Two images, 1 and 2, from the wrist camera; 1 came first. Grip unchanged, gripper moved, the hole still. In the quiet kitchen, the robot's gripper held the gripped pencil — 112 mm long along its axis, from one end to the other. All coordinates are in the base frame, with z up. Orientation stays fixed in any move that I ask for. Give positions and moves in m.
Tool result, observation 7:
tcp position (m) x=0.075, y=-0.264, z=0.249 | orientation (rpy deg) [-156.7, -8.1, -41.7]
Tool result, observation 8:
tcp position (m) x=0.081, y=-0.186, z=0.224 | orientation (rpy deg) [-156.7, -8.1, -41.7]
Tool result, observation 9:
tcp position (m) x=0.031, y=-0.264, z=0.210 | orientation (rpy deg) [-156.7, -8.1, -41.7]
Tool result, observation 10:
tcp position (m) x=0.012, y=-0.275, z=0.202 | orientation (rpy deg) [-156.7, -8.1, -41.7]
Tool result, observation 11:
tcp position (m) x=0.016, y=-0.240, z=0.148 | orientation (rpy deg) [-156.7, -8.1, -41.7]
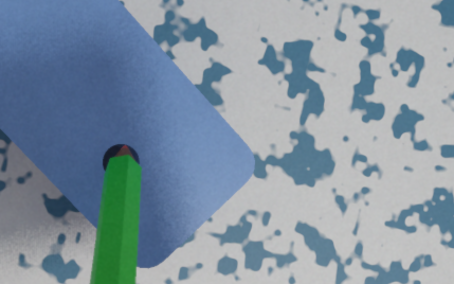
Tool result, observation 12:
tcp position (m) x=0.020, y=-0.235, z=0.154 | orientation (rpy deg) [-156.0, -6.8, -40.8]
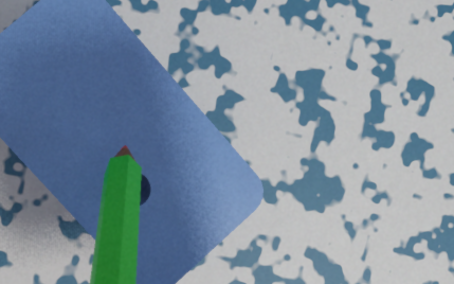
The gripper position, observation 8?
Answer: x=0.081, y=-0.186, z=0.224
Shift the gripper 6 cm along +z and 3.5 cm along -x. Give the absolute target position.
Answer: x=-0.015, y=-0.235, z=0.214
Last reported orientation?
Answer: [-156.0, -6.8, -40.8]
